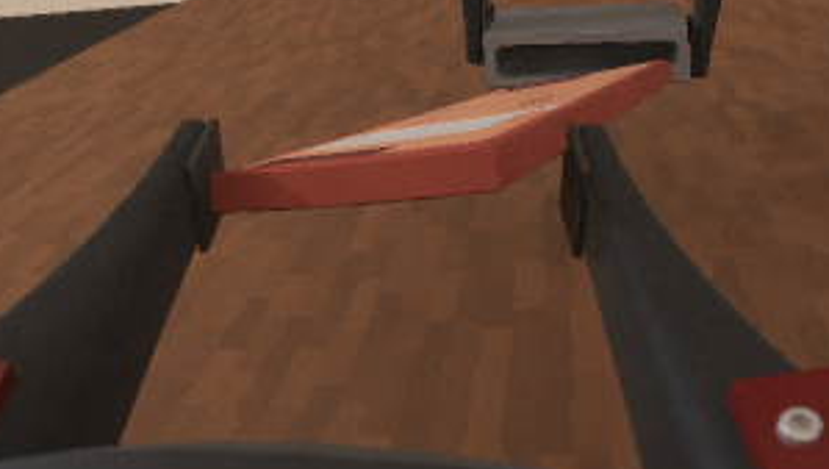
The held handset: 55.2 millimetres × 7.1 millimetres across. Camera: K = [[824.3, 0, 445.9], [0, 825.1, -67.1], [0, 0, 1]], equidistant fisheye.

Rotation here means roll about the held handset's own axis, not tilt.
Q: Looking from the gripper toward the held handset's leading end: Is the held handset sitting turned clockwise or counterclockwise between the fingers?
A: counterclockwise
